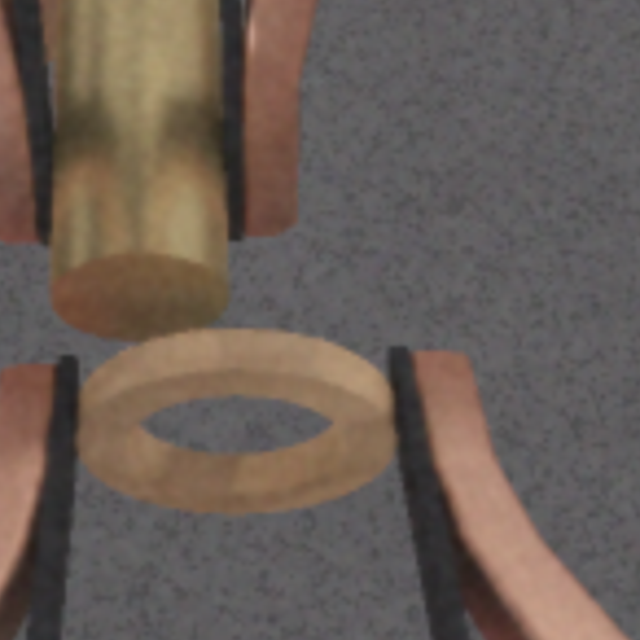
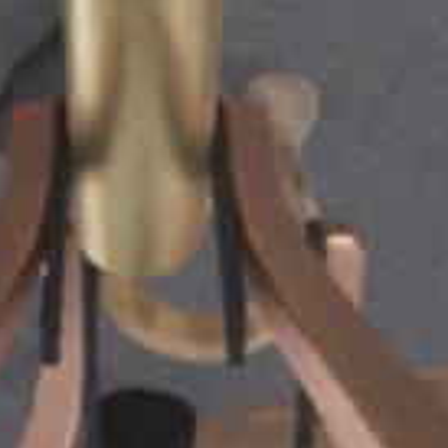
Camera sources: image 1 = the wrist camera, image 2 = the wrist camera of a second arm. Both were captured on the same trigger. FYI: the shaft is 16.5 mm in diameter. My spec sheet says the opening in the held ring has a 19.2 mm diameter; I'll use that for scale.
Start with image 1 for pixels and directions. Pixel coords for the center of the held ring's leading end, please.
(235, 406)

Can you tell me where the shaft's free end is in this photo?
(140, 299)

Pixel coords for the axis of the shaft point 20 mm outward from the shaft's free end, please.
(141, 501)

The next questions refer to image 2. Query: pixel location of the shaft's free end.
(140, 221)

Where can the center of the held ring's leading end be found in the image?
(202, 252)

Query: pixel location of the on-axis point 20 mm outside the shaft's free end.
(139, 301)

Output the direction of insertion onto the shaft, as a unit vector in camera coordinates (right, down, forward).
[0.00, -0.65, -0.76]

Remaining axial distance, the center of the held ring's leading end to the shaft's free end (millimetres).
10 mm

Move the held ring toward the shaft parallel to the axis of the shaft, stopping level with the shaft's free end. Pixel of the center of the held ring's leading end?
(205, 209)

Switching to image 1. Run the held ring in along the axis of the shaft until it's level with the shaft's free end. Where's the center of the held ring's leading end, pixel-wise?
(231, 306)

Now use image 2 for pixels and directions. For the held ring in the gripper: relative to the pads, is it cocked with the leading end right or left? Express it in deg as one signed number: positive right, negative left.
1

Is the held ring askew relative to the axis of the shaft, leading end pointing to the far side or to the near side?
Far side

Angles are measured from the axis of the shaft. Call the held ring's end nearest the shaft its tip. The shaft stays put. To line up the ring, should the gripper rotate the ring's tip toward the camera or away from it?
Rotate the tip 2° toward the camera.

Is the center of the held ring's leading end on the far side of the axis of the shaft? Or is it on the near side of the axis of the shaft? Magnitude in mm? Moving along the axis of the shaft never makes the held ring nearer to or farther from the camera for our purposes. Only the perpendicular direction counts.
2 mm to the far side

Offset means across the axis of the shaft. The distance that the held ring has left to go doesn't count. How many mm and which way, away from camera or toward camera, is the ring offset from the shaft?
2 mm away from the camera.

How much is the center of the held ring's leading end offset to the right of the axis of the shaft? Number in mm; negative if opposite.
8

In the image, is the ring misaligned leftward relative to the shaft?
No

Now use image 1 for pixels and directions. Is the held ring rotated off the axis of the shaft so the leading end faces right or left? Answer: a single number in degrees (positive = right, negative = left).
1

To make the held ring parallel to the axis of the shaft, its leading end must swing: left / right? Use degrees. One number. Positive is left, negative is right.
1
